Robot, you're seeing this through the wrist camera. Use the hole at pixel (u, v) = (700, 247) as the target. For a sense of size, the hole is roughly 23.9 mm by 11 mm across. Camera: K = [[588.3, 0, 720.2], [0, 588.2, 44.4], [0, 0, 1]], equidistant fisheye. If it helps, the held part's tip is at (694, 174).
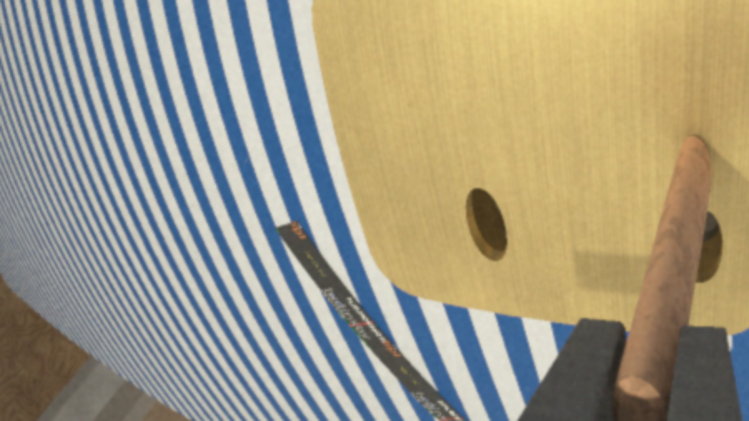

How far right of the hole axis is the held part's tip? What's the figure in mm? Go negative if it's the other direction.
-3.1

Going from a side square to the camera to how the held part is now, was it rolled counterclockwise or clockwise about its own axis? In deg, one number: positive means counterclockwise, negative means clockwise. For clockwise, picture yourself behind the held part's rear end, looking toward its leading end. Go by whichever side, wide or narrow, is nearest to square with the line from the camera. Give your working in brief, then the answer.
Across its leading end, its midline runs from (681, 173) to (706, 175)
Square to the camera, that would run from (681, 172) to (706, 177)
So it's rolled about 10° counterclockwise
Final answer: 10

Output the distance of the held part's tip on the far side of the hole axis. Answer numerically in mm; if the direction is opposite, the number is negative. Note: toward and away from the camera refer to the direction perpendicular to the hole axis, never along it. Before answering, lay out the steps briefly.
Leading end at (694, 174), hole at (700, 247)
Gap along the axis ≈ 0.3 mm
Pushed straight in, it lands at (694, 174)
Its miss has a component of 72.9 px towards the camera
Scale that way ≈ 3.41 px/mm
Offset = 72.9 / 3.41 = 21.4 mm
Final answer: -21.4

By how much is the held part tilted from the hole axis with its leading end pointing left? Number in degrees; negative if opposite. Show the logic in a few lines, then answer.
Leading end at (694, 174)
50 mm back along its center line: (657, 345)
If it were straight, that would be at (673, 347)
The difference has a component of 15.9 px left
At about 6.55 px/mm, that's 15.9 / 6.55 = 2.4 mm
Its rear end leans asin(2.4 / 50) = 3° that way, so its leading end points right
Final answer: -3

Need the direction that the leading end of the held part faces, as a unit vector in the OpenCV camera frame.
[0.08, -0.34, 0.94]

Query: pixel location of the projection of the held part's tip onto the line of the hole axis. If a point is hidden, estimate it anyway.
(700, 248)
